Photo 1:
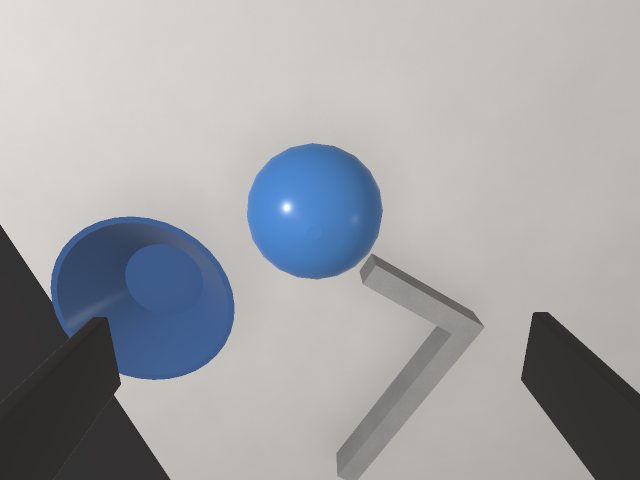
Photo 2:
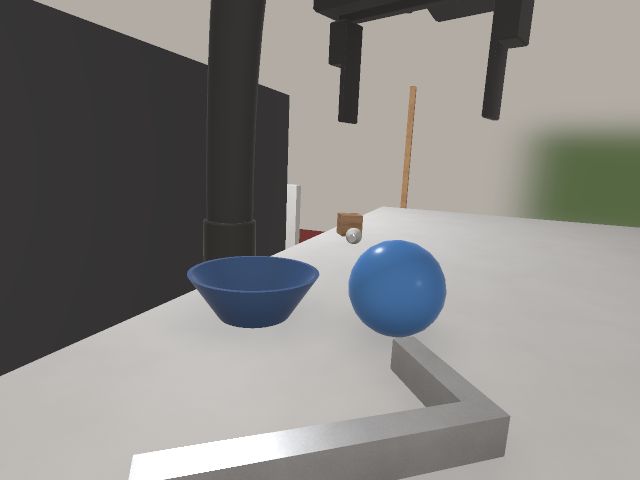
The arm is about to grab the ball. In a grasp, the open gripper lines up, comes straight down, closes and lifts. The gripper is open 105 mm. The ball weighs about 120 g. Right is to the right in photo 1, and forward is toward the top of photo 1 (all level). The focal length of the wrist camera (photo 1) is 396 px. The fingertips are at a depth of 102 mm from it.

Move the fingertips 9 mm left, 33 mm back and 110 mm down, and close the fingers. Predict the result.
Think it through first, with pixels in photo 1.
Open fingertips: (207, 285) and (399, 283)
Their height above the table: 49 mm
Way in: clear.
The fingers overlap it by 11 mm from their tips.
They meet a corner or a slope.
That's too steep for friction to hold.
Answer: It slips out as the fingers close.

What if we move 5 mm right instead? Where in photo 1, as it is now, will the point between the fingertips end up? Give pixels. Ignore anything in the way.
(339, 347)

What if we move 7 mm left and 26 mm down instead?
(297, 300)

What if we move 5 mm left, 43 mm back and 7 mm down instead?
(303, 453)

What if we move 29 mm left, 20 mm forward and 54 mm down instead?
(241, 215)

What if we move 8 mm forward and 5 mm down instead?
(320, 310)

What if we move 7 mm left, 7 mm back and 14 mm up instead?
(289, 409)

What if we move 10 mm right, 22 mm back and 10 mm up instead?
(361, 444)
